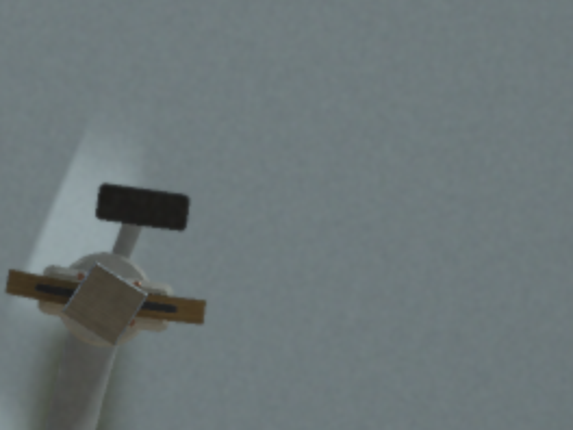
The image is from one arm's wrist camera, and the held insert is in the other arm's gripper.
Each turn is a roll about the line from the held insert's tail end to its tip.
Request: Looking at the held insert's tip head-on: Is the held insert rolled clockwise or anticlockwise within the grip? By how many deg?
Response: 24 deg clockwise

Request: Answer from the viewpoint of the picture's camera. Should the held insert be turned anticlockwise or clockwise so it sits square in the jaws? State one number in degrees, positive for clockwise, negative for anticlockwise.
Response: -24

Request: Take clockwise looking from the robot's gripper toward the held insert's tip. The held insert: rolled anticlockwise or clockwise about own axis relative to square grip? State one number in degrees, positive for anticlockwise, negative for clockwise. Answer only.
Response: 24
